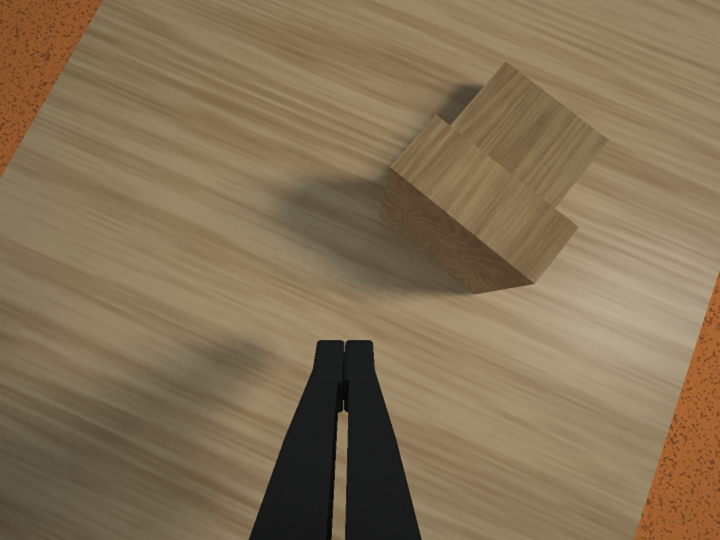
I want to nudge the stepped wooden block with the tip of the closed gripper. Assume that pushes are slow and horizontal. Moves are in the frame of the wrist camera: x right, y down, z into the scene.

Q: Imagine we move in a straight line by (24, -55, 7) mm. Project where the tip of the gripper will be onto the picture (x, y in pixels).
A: (419, 177)

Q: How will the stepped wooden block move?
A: It slides, and turns clockwise by about 15° (seen from above).

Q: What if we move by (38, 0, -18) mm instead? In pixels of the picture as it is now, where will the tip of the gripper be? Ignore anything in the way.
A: (492, 371)

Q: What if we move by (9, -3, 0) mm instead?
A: (375, 347)
